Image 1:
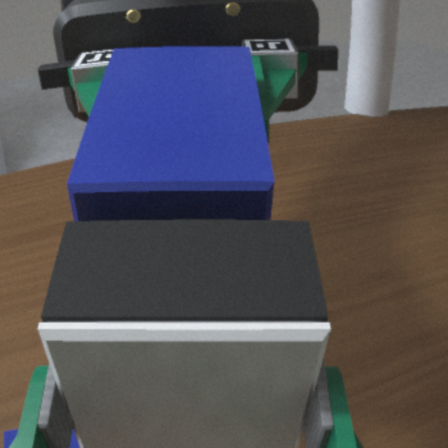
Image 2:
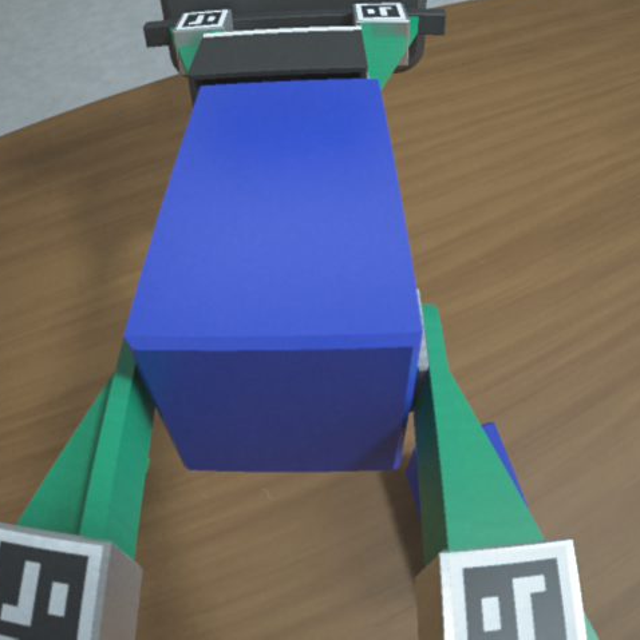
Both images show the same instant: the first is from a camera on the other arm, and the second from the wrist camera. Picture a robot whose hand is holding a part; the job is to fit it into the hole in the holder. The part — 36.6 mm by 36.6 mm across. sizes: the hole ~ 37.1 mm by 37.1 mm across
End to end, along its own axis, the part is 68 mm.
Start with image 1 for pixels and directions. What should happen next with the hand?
Move the part 3.4 mm right and 2.8 mm away from the camera. Then push it straight in.
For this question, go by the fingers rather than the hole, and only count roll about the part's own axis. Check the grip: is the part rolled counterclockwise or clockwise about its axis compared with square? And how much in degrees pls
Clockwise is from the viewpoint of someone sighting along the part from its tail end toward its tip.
counterclockwise, 4°
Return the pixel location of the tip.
[173, 262]
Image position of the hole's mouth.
[189, 302]
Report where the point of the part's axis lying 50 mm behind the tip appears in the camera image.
[180, 133]
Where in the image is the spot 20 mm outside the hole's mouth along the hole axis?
[191, 233]
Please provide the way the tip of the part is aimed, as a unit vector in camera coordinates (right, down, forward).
[0.00, 0.75, -0.66]
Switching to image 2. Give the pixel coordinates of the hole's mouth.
[282, 144]
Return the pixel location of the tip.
[294, 151]
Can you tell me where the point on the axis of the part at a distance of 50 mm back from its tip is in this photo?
[285, 326]
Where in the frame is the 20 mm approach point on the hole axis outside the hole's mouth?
[278, 196]
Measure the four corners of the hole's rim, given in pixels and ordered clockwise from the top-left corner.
[194, 79], [360, 72], [360, 203], [216, 207]
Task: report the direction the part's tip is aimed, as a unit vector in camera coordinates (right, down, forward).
[0.02, -0.67, 0.74]
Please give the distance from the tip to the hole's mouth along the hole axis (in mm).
7.7 mm
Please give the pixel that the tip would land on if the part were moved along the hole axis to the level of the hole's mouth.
[295, 133]
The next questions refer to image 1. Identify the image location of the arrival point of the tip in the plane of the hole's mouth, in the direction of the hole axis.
[171, 290]
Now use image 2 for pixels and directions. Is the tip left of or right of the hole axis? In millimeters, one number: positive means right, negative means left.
+2.8
